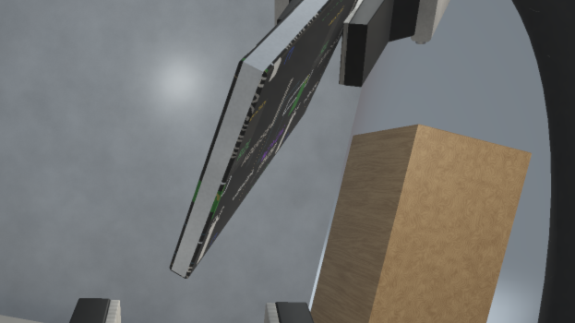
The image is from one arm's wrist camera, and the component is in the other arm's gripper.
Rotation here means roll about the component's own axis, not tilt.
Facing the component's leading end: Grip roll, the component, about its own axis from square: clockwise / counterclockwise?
Clockwise
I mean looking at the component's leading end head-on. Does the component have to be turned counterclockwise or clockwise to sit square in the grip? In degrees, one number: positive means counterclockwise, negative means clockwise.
21.1
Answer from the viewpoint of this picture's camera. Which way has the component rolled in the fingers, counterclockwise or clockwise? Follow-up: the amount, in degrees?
Clockwise, 21.1°
